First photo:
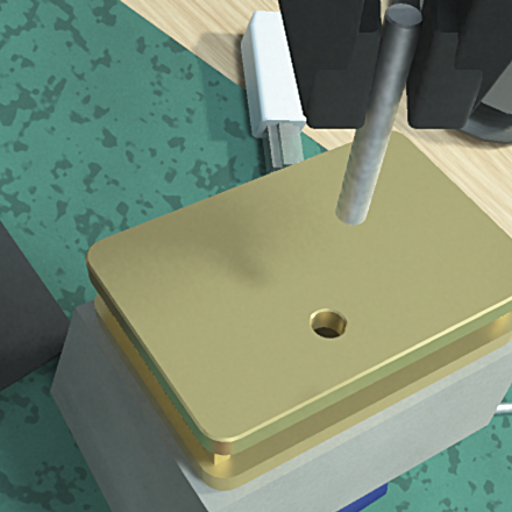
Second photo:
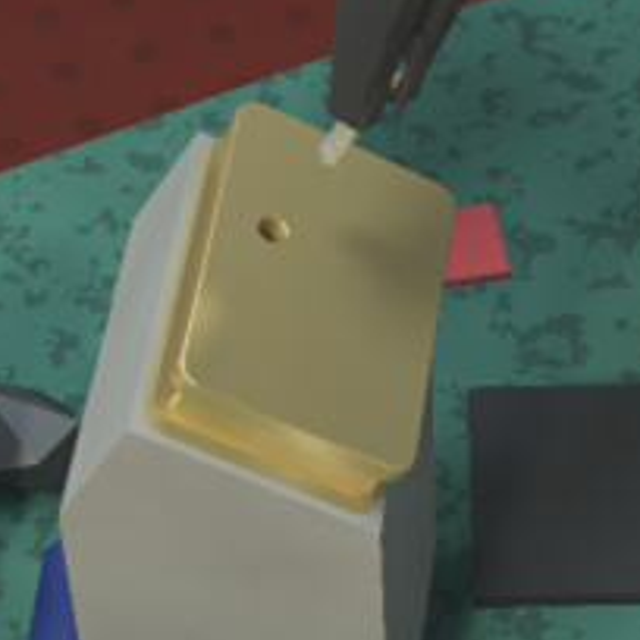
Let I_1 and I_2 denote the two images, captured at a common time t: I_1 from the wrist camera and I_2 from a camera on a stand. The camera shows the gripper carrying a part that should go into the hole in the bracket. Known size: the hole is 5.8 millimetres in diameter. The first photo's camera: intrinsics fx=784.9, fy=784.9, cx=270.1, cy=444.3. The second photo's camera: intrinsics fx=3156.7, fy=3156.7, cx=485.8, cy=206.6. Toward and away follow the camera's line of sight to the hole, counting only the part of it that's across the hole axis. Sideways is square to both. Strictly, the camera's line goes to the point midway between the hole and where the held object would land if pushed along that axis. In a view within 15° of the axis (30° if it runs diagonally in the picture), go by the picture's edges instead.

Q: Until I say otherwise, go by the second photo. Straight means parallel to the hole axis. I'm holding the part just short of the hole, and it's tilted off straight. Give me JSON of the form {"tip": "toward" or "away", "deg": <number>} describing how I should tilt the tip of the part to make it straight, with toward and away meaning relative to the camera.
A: {"tip": "toward", "deg": 3}
